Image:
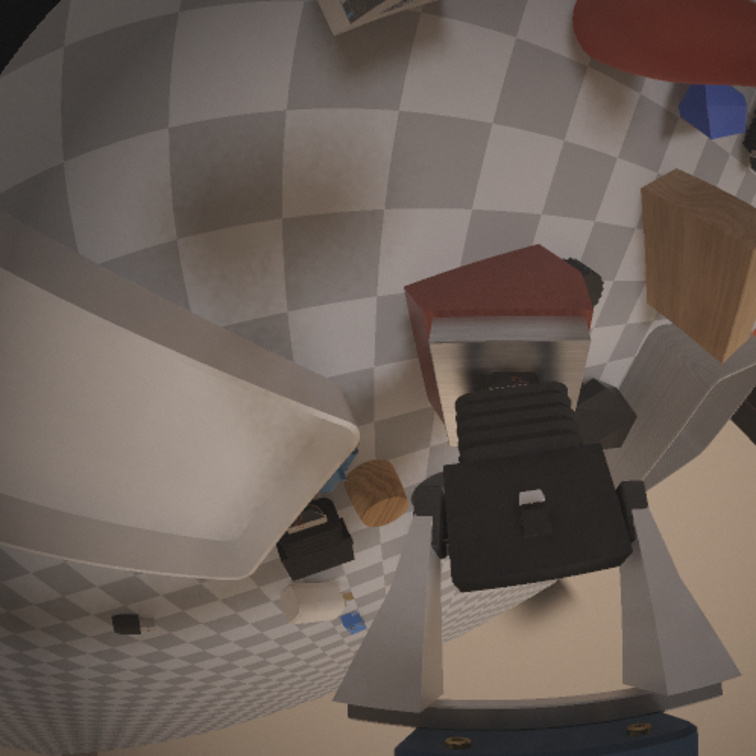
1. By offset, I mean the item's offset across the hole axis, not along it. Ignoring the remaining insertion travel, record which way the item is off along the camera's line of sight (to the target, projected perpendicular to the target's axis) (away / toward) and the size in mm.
Toward, 3 mm

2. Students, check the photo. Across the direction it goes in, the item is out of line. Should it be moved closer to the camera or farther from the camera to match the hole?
Farther

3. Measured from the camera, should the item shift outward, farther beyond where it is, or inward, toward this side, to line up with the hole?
Outward

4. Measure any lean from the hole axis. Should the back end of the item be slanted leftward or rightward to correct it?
It should be slanted leftward.

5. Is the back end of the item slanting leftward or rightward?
It slants rightward.

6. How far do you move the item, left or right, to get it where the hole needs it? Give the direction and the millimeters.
2 mm right
